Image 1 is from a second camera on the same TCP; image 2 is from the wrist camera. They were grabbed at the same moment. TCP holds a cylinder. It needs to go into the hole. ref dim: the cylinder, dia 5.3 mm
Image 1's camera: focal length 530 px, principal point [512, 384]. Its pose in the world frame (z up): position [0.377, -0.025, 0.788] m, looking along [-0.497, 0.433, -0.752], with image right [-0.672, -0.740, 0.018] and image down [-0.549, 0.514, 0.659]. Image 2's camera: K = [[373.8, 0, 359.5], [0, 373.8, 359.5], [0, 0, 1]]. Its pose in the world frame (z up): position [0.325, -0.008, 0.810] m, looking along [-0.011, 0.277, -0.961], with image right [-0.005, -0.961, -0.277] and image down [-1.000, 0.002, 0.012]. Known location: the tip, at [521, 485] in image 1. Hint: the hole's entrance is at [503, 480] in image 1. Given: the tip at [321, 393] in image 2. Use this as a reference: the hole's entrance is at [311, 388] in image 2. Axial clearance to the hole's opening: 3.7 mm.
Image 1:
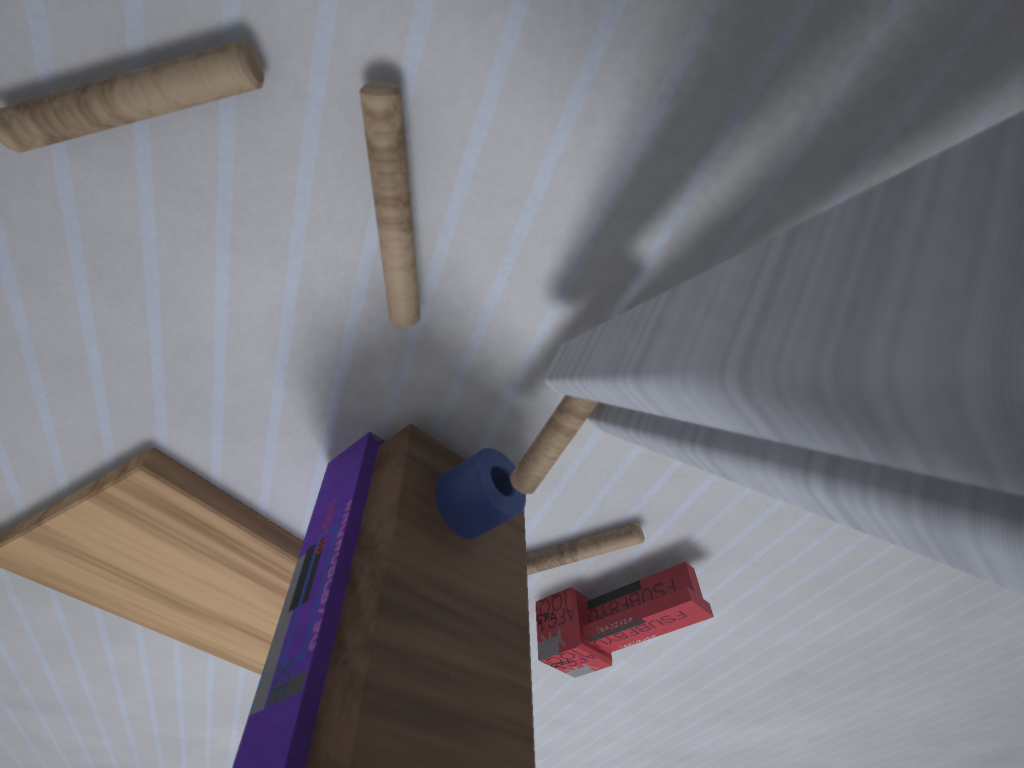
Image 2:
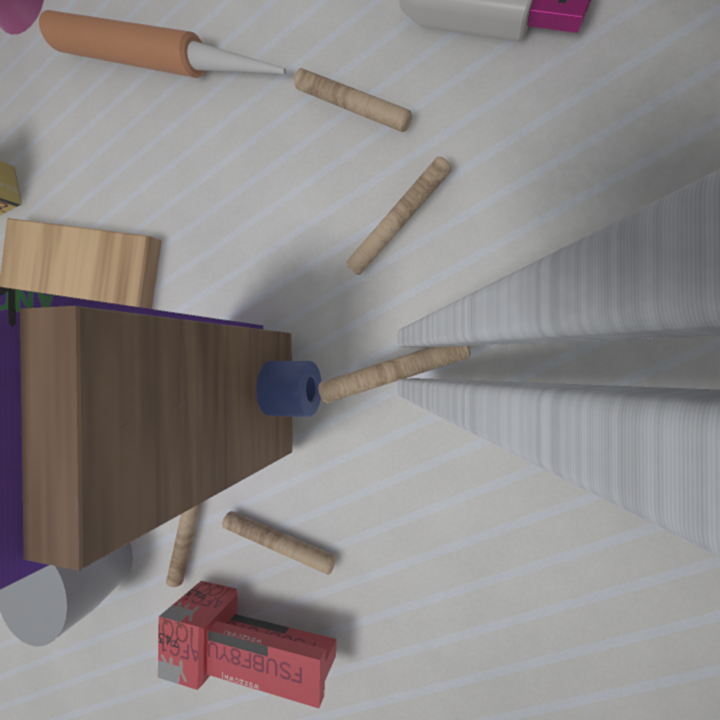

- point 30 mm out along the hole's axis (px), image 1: [634, 401]
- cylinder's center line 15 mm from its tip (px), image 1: [563, 425]
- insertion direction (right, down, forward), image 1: [-0.74, 0.51, 0.43]
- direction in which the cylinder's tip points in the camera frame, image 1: [-0.48, 0.78, 0.41]
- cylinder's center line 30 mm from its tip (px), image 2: [440, 355]
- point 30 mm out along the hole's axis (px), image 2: [432, 391]
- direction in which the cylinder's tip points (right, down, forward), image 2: [-0.95, 0.31, 0.07]
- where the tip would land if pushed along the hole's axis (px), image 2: [307, 393]
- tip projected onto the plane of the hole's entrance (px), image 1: [506, 493]
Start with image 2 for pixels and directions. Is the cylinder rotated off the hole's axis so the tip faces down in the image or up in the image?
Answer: down
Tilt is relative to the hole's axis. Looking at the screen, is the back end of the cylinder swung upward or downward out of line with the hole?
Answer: upward
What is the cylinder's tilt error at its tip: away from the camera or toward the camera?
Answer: The tip is off by 10° toward the camera.
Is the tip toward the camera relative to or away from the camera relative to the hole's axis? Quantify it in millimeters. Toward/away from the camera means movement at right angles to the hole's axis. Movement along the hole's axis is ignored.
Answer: toward, 3 mm
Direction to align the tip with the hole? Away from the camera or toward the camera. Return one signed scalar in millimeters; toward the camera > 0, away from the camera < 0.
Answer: -3
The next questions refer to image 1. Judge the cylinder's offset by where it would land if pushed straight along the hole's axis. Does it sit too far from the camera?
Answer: No.
